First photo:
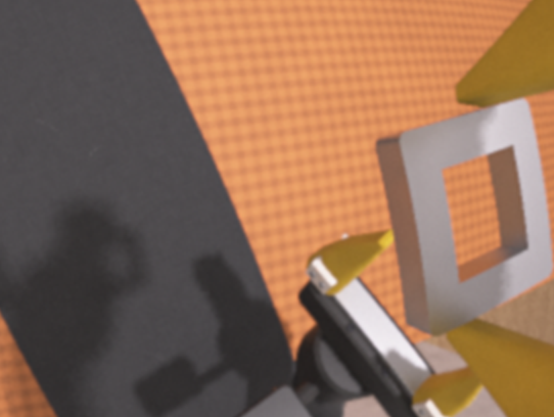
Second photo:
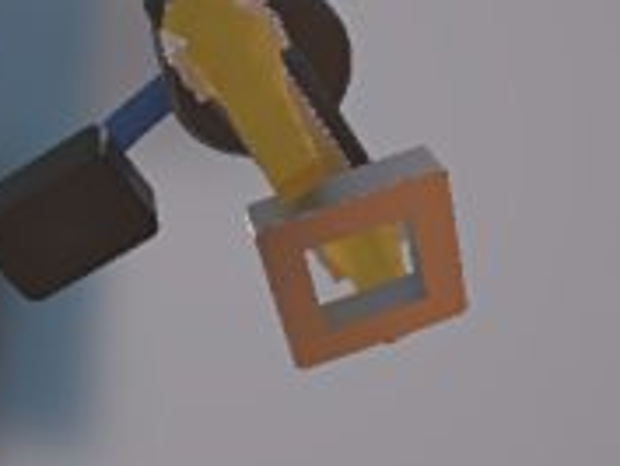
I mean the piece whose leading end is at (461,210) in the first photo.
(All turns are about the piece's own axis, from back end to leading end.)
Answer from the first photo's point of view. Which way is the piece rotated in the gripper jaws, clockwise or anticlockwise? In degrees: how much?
16° anticlockwise

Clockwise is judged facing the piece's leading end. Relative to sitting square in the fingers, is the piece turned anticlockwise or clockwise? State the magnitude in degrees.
16° clockwise

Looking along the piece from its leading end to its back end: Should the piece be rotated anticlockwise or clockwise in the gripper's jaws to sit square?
anticlockwise
